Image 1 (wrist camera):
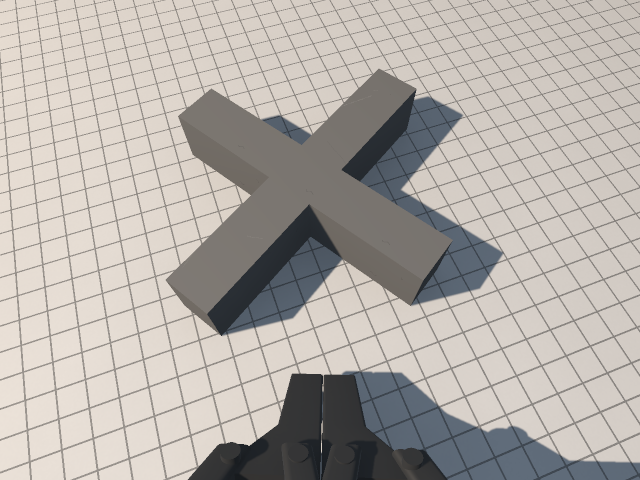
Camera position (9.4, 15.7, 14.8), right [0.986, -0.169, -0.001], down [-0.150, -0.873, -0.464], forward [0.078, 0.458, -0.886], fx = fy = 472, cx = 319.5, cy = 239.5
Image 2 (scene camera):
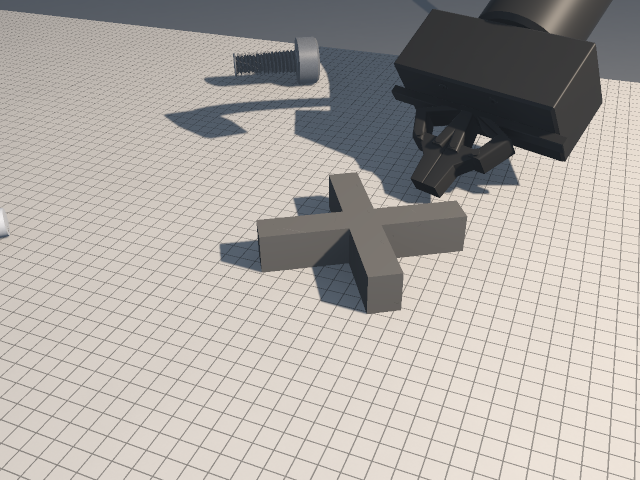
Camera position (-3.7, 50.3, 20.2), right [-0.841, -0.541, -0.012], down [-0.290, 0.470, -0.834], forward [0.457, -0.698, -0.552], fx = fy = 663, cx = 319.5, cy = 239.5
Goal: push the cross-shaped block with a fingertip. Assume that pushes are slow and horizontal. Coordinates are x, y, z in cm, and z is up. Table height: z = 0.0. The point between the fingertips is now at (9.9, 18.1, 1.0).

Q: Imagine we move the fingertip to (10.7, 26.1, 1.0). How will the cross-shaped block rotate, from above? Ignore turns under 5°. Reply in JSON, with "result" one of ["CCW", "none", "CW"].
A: {"result": "none"}
